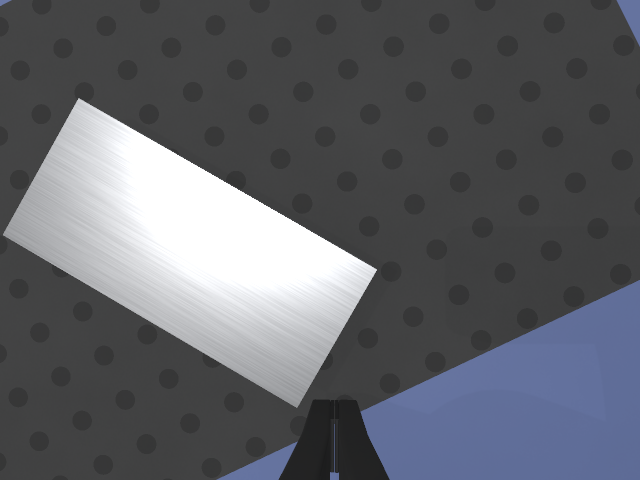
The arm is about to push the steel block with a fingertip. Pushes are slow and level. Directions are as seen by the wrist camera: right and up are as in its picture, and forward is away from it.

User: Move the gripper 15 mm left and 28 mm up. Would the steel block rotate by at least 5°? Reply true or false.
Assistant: false

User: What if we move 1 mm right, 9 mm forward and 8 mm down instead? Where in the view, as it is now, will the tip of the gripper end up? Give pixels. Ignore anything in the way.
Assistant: (336, 433)
